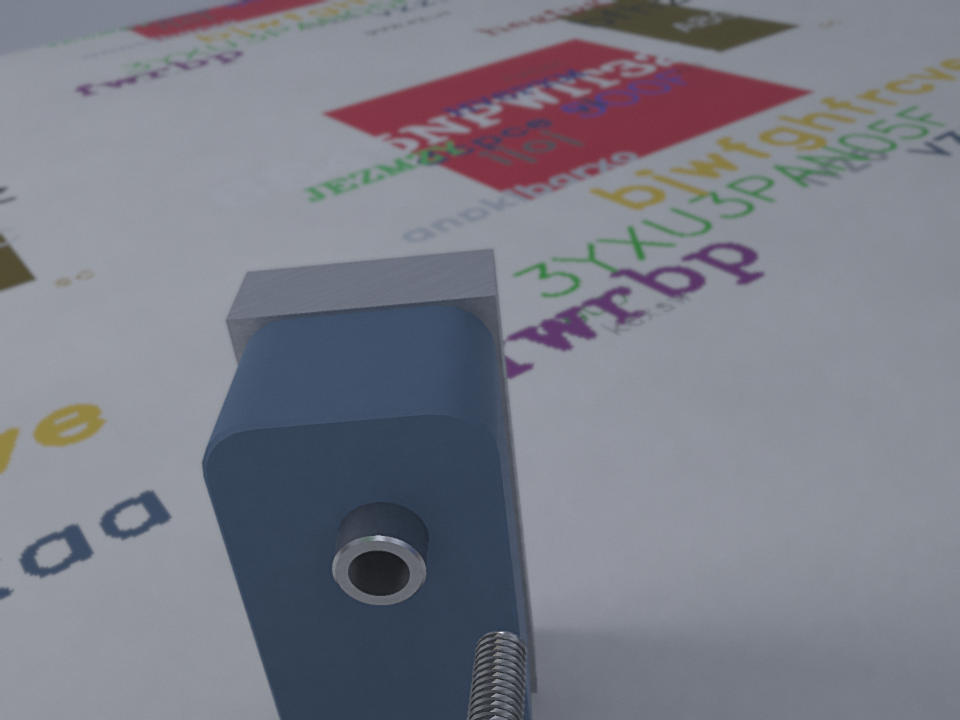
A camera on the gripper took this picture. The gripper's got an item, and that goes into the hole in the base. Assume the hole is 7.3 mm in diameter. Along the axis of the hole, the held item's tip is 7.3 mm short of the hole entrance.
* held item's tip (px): (501, 648)
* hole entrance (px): (379, 573)
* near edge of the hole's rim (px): (379, 550)
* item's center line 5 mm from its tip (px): (498, 682)
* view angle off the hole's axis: 44°
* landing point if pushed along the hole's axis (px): (500, 601)
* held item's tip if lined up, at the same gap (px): (373, 620)
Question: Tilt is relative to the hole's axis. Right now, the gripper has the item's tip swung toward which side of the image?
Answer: Right
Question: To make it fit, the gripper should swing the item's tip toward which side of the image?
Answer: Left
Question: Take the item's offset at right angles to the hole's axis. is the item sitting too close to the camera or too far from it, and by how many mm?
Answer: too far from the camera, 4 mm
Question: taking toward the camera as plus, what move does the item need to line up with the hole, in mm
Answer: +4 mm
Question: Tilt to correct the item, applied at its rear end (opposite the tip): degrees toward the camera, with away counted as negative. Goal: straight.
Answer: -2°
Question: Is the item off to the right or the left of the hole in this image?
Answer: The right
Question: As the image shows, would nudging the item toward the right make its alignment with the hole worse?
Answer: Yes
